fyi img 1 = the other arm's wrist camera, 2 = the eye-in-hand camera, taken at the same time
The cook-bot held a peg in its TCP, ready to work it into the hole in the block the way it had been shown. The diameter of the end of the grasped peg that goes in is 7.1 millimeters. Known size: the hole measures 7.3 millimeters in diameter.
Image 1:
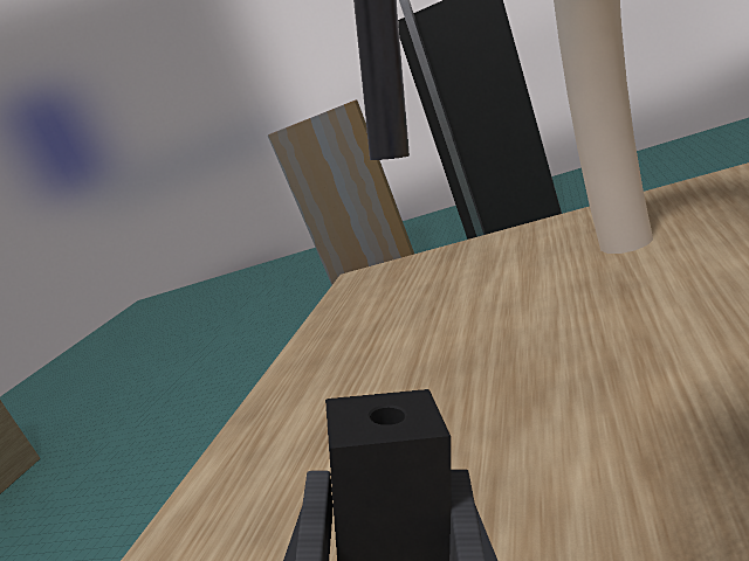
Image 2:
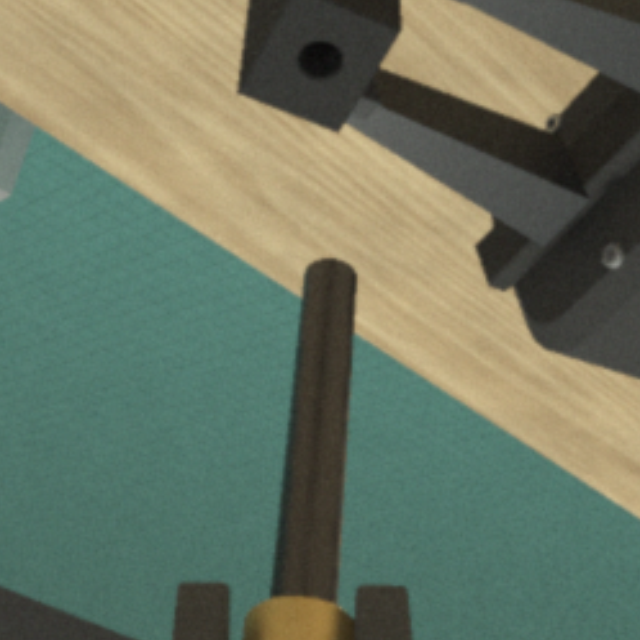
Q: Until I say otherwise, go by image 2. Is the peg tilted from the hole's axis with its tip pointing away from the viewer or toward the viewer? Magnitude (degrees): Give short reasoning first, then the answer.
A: If it were straight, the peg would be seen about 44° from end-on
It's seen about 46° from end-on
Its back end leans 46 - 44 = 2° away from the viewer, so its tip points toward the viewer
Answer: 2° toward
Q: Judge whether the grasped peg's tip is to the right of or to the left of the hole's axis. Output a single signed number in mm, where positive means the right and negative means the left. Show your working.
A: Tip at (330, 276), hole at (320, 60)
Gap along the axis ≈ 52.1 mm
Pushed straight in, it lands at (334, 55)
Its miss has a component of 14.3 px to the right
Scale that way ≈ 6.07 px/mm
Offset = 14.3 / 6.07 = 2.4 mm
Answer: 2.4
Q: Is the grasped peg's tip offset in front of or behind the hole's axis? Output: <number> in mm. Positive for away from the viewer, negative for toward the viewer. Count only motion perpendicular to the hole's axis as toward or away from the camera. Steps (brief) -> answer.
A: Image 2: tip at (330, 276), hole at (320, 60)
Image 1: tip at (389, 157), hole at (387, 414)
Let g be the gap along the axis, d the offset away from image 2's camera, and s the offset to the right in image 2
s ≈ 2.4 mm
In image 2 it looks 28.1 mm out along the axis: 0.56 g + 0.83 d - 0.01 s = 28.1
In image 1 it looks 44.4 mm out along the axis: 0.87 g - 0.26 d - 0.43 s = 44.4
Solving: g = 51.9 mm, d = -1.1 mm
Answer: -1.1
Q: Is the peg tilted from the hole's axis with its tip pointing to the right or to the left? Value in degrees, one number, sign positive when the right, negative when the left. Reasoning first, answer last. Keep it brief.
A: Tip at (330, 276)
30 mm back along its center line: (314, 470)
If it were straight, that would be at (327, 463)
The difference has a component of 12.4 px to the left
At about 8.88 px/mm, that's 12.4 / 8.88 = 1.4 mm
Its back end leans asin(1.4 / 30) = 3° that way, so its tip points to the right
Answer: 3
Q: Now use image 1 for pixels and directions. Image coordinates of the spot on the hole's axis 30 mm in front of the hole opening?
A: (382, 275)
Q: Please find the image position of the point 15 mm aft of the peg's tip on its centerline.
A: (381, 68)
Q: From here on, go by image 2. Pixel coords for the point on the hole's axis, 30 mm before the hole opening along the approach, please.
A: (316, 175)
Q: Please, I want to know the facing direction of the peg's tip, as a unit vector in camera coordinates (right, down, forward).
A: [0.09, -0.66, 0.75]
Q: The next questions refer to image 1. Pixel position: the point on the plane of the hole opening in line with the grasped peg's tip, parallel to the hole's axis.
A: (397, 418)
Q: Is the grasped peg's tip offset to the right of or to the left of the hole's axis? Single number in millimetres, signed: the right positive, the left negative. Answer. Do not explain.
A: 2.1
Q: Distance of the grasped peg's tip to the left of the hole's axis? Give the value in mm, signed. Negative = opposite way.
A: -2.1
